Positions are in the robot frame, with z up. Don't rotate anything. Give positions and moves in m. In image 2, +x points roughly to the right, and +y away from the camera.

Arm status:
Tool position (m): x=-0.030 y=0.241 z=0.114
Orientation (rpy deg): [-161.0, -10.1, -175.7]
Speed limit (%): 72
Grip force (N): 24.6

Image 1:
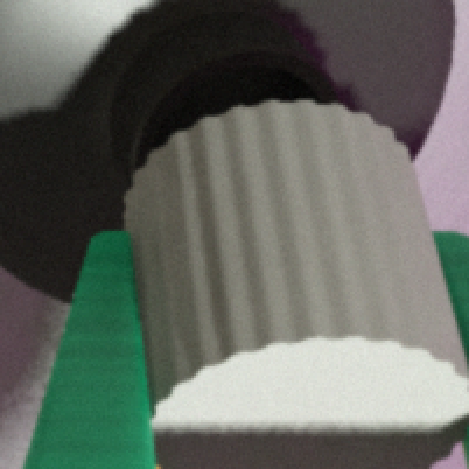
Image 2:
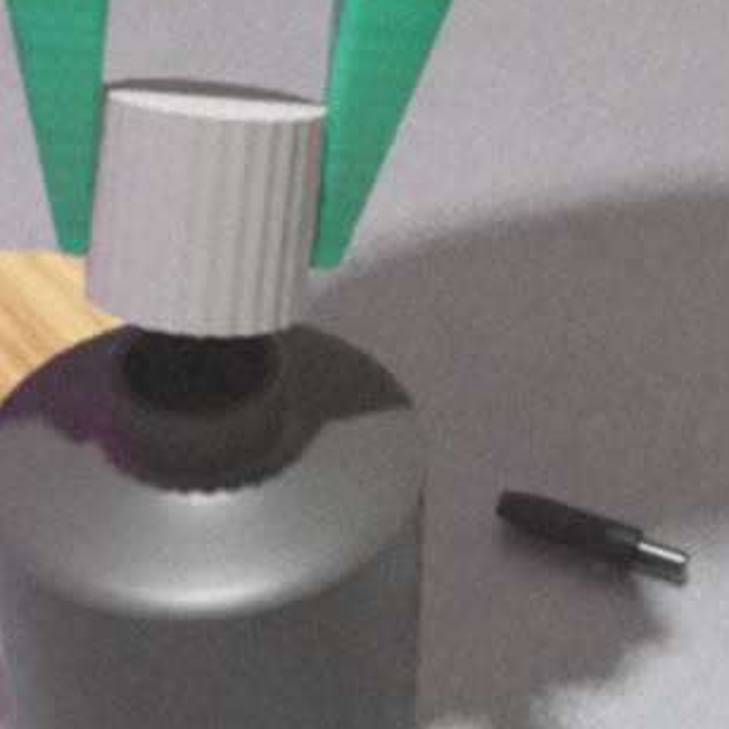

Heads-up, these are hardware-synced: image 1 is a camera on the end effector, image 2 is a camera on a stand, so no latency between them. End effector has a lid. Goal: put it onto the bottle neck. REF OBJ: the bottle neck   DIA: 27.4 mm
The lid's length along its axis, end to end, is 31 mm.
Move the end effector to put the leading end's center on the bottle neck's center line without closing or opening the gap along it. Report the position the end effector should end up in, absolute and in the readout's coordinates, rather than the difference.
x=-0.030 y=0.240 z=0.114

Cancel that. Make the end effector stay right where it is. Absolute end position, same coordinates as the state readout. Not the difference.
x=-0.030 y=0.241 z=0.114
